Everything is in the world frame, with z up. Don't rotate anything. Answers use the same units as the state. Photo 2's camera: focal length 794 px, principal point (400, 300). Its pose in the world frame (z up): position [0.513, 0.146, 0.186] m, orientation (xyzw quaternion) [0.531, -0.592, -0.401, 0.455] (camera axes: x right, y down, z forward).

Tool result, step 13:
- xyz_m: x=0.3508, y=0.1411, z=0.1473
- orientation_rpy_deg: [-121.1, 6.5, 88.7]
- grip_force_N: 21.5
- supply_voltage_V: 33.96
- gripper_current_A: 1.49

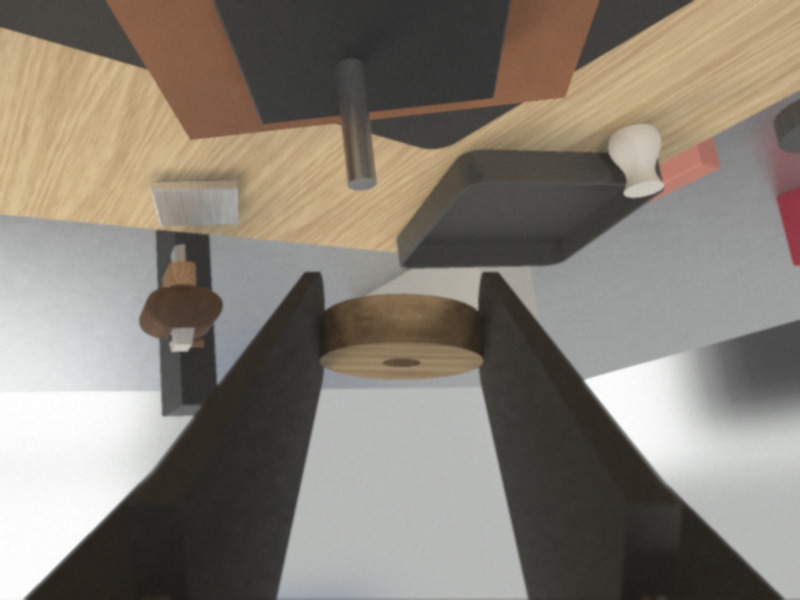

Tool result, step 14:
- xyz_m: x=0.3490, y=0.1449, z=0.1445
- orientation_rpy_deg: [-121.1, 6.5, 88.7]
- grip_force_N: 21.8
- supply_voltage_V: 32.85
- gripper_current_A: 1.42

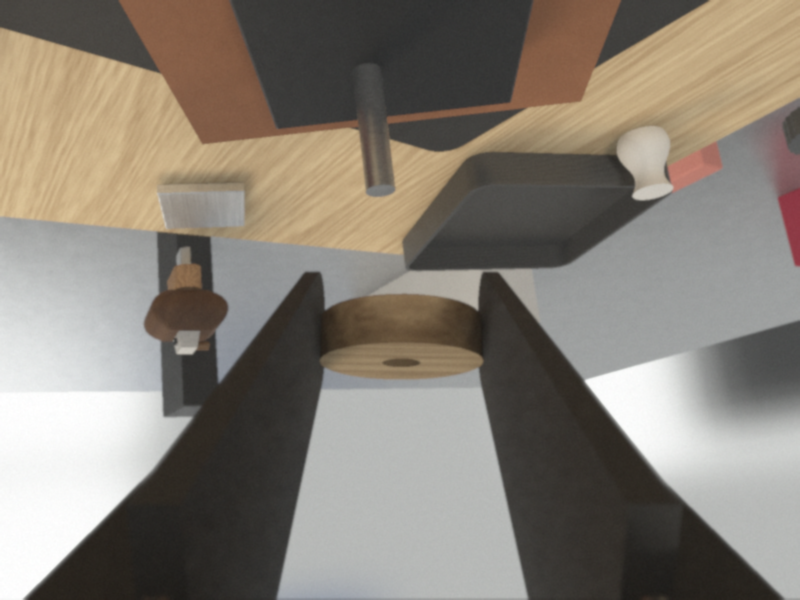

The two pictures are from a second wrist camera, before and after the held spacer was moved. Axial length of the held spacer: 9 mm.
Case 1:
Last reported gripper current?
1.42 A

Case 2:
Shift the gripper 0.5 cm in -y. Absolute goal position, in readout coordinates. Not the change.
x=0.3490, y=0.1399, z=0.1445
